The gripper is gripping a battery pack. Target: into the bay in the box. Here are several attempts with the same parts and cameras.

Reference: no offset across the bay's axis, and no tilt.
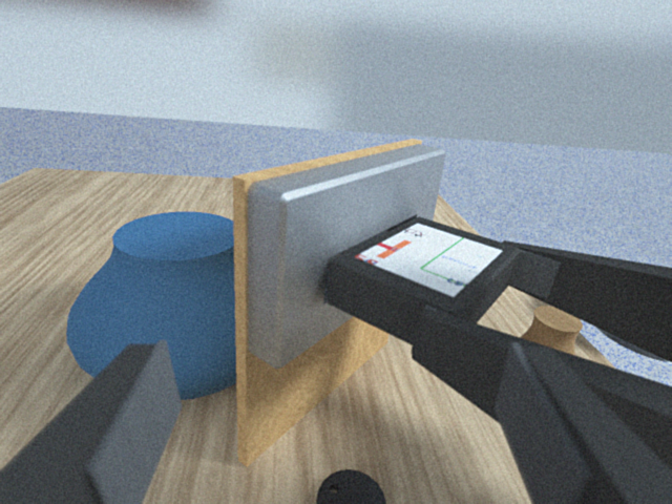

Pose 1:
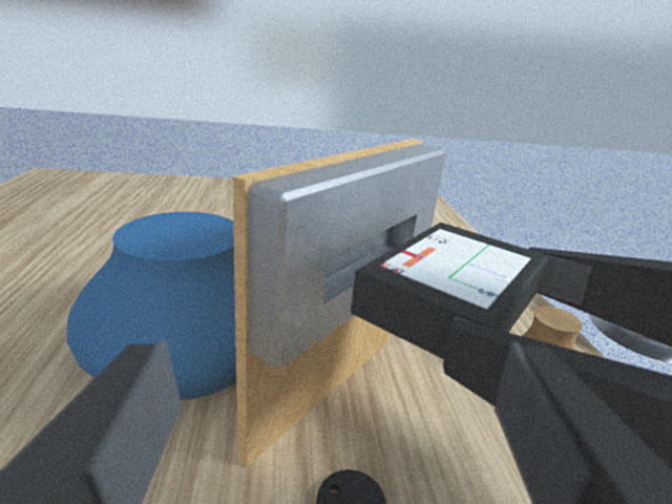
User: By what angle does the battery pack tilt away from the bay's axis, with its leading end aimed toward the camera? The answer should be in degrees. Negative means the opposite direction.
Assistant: 0
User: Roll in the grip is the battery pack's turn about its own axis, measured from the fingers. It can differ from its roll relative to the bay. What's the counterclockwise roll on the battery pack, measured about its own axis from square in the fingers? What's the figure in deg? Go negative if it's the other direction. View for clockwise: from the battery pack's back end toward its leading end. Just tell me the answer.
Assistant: 0
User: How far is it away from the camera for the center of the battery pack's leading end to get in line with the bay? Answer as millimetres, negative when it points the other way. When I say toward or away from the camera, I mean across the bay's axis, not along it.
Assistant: 0
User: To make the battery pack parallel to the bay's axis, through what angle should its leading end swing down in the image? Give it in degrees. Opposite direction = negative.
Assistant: 0
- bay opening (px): [376, 253]
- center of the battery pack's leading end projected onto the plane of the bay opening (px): [376, 252]
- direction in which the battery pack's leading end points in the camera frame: [-0.79, -0.32, 0.52]
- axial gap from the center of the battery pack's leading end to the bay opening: 11 mm

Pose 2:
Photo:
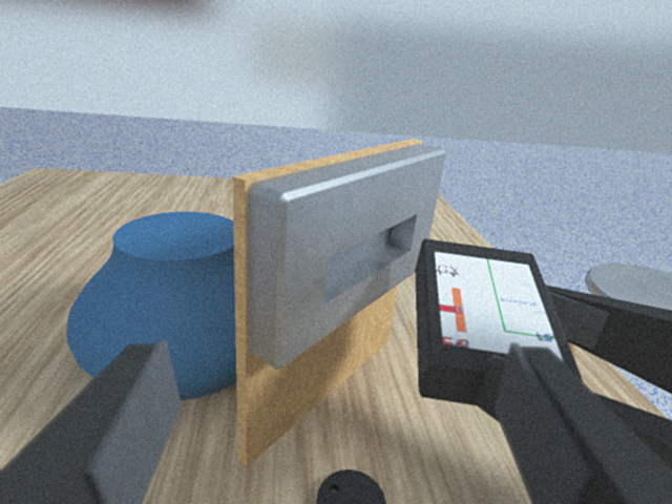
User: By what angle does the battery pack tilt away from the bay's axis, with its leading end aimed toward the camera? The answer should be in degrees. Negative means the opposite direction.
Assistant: +28
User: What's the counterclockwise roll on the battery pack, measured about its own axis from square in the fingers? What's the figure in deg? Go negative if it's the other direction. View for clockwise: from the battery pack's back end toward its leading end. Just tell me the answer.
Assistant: +12
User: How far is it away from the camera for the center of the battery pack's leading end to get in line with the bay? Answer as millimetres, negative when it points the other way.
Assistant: +2
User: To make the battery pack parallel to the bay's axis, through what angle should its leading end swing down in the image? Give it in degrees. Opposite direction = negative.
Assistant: -14
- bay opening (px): [376, 253]
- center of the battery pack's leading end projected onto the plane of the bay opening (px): [362, 281]
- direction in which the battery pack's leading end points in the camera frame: [-0.99, -0.14, 0.05]
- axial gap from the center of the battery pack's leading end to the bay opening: 27 mm

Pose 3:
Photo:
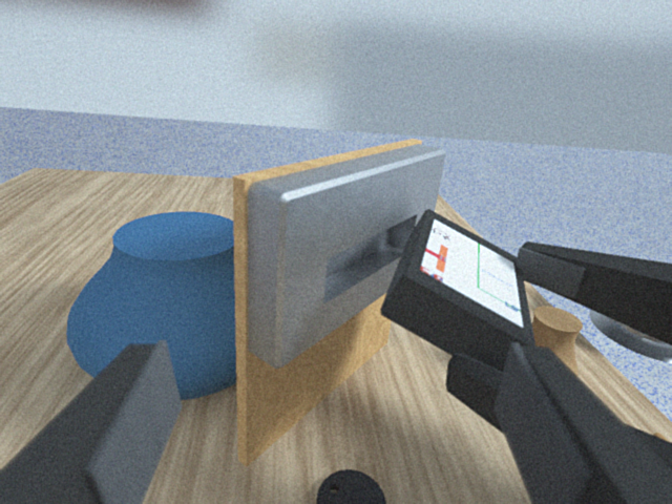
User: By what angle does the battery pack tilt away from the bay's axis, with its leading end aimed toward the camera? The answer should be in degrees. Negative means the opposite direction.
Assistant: +27
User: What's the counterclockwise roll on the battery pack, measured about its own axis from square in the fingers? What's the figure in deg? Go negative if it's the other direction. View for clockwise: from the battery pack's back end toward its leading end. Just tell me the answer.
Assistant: -24
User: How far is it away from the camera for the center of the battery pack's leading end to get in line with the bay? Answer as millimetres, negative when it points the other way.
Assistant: +3
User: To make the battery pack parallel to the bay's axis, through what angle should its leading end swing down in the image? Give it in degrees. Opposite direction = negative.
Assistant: +9
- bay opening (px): [376, 253]
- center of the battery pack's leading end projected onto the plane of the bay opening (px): [376, 241]
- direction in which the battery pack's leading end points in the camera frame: [-0.87, -0.49, 0.07]
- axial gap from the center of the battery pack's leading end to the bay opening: 14 mm

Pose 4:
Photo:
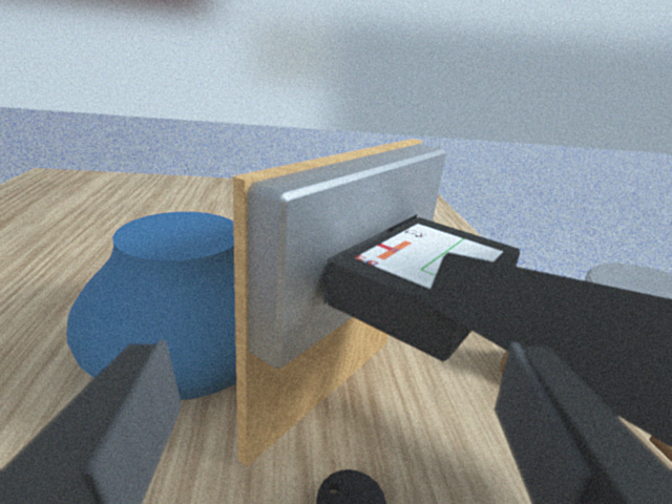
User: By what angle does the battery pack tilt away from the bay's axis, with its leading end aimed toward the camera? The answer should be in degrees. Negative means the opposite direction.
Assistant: 0
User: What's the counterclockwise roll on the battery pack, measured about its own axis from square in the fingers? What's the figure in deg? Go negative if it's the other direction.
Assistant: +29
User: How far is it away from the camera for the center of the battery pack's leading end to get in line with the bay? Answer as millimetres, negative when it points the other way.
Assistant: +1
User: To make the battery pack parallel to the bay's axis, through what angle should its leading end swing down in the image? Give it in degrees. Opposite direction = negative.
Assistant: 0
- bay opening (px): [376, 253]
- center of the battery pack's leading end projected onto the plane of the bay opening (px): [375, 254]
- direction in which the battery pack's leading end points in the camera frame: [-0.79, -0.32, 0.52]
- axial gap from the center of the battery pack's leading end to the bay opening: 1 mm

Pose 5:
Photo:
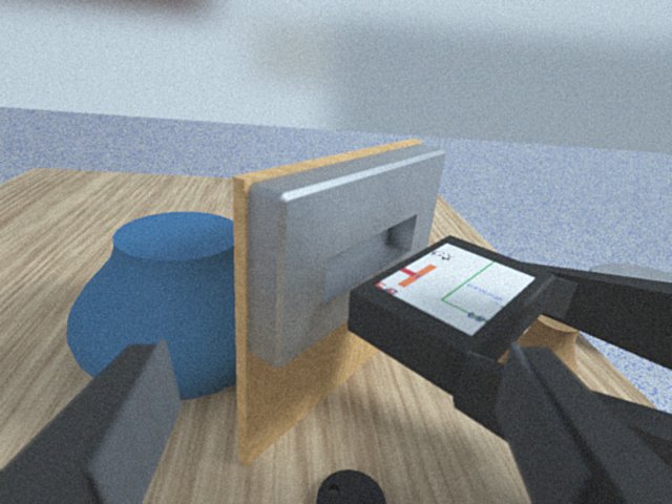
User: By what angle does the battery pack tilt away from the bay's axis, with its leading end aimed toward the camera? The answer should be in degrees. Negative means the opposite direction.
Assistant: -6
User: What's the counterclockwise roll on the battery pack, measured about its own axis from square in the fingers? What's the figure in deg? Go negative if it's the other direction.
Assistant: +4
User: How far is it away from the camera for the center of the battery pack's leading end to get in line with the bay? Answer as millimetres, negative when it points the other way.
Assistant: -4
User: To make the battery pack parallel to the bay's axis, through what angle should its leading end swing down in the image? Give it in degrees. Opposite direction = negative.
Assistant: +3
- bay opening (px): [376, 253]
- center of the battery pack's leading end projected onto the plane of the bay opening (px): [375, 266]
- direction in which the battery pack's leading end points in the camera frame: [-0.72, -0.35, 0.60]
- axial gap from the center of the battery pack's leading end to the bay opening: 13 mm

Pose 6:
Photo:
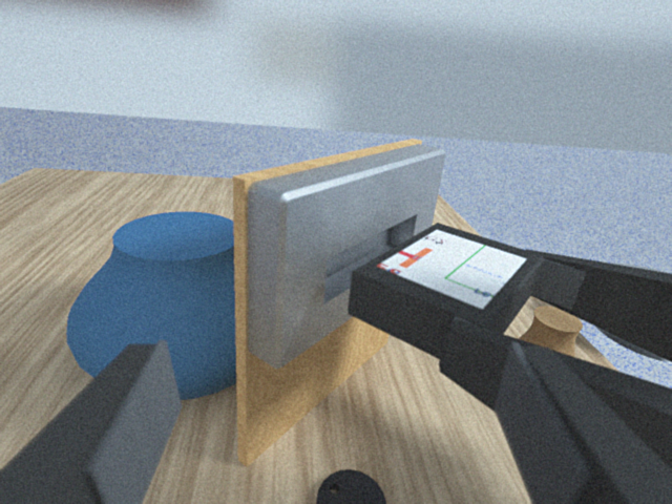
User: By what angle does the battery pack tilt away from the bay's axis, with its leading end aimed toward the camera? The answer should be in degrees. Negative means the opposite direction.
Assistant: 0
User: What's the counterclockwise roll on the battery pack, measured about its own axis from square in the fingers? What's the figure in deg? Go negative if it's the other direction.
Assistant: +1
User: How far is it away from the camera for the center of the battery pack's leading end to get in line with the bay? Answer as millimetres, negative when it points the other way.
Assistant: 0
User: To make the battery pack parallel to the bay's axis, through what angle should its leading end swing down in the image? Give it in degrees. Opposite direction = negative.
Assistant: 0
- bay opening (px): [376, 253]
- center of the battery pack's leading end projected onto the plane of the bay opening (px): [375, 254]
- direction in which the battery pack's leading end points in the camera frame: [-0.79, -0.32, 0.52]
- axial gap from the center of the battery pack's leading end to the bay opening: 10 mm

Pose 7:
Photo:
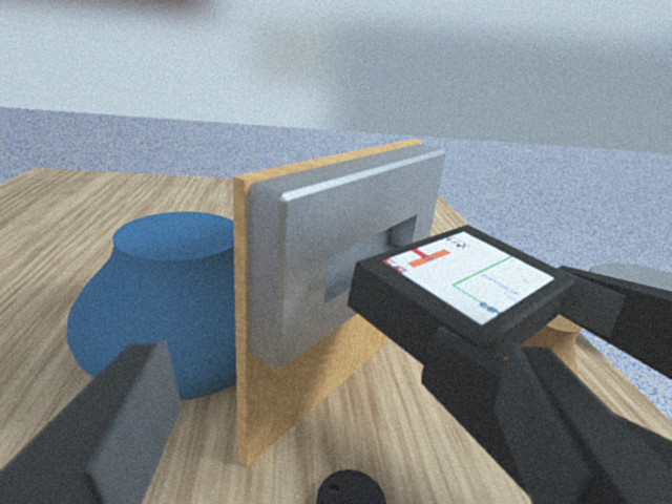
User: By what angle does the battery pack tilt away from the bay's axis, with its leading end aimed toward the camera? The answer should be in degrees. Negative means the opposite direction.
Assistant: -7
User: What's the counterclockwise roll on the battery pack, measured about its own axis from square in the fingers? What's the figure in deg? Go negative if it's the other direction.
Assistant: -1
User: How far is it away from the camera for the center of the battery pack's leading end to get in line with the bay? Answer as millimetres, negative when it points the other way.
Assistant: +5
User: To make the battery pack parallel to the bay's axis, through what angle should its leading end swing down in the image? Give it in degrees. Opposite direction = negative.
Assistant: +10
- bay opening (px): [376, 253]
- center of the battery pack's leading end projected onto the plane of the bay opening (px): [373, 245]
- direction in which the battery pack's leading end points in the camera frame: [-0.66, -0.46, 0.60]
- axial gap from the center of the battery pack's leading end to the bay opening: 18 mm
